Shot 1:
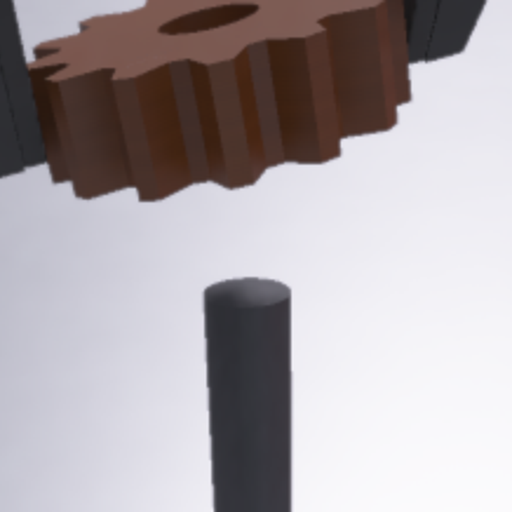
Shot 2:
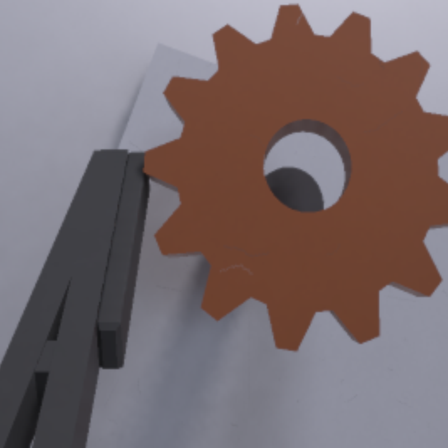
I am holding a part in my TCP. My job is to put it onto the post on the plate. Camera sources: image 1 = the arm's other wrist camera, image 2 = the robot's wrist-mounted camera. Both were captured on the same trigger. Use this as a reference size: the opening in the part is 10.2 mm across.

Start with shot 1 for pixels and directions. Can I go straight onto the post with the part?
No. Swing the part's back end 9° right, pivoting on its leading end. Move the part 1.4 mm right and 2.3 mm closer to the camera. Then slide it straight on.
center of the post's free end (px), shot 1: (247,292)
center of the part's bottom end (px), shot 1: (229,134)
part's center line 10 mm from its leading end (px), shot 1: (209,24)
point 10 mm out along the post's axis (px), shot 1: (244,193)
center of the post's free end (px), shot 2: (289,204)
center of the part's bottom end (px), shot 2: (304,174)
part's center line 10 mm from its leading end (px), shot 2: (307,165)
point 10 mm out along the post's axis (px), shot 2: (303,198)
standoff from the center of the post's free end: 15.0 mm
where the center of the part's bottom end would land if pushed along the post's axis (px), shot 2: (282,184)
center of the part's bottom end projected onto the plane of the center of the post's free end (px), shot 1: (234,285)
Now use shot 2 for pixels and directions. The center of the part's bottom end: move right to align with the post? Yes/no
yes
